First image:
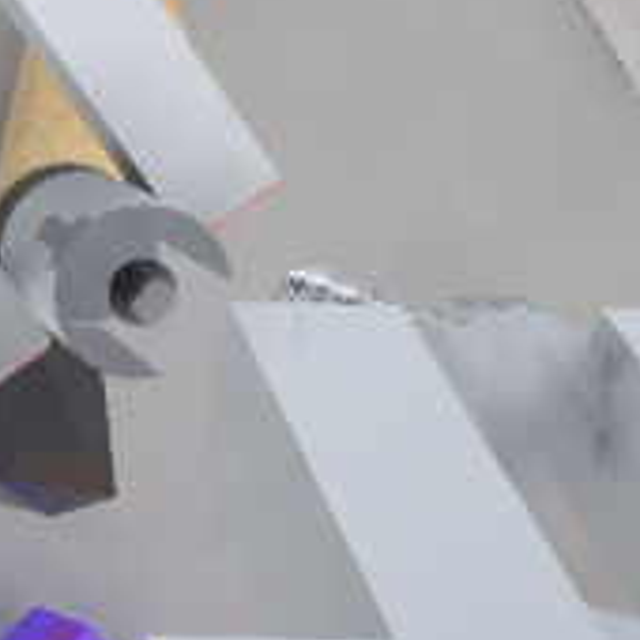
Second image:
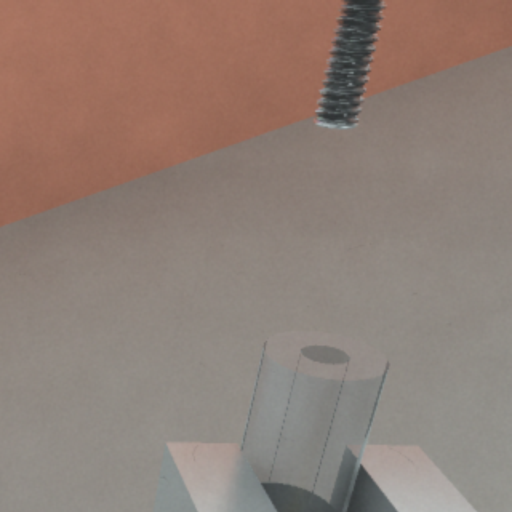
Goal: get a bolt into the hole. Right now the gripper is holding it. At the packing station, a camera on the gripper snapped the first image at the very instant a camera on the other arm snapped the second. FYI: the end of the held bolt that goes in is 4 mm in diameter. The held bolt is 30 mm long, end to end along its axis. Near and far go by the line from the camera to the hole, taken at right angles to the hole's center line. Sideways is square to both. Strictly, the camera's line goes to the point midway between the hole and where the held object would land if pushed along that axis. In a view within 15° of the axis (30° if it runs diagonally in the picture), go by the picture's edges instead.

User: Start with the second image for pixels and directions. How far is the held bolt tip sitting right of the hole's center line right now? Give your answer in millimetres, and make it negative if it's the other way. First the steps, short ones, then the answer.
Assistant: Tip at (334, 124), hole at (325, 354)
Gap along the axis ≈ 23.6 mm
Pushed straight in, it lands at (280, 357)
Its miss has a component of 43.2 px left
Scale that way ≈ 10.27 px/mm
Offset = 43.2 / 10.27 = 4.2 mm
Answer: -4.2

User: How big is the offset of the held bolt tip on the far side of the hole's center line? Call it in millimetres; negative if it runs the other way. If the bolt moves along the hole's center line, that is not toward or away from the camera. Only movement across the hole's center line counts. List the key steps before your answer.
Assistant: The second image: tip at (334, 124), hole at (325, 354)
The first image: tip at (305, 297), hole at (142, 292)
Let g be the gap along the axis, d the offset away from the second image's camera, and s the offset to the right in the second image
s ≈ -4.2 mm
In the second image it looks 20.6 mm out along the axis: 0.93 g + 0.38 d + 0.01 s = 20.6
In the first image it looks -5.1 mm across the axis (down is positive): 0.7 d + 0.72 s = -5.1
Solving: g = 23.4 mm, d = -3.0 mm
Answer: -3.0
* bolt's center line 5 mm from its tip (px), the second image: (348, 67)
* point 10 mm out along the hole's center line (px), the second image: (349, 263)
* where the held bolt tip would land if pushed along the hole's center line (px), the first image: (196, 238)
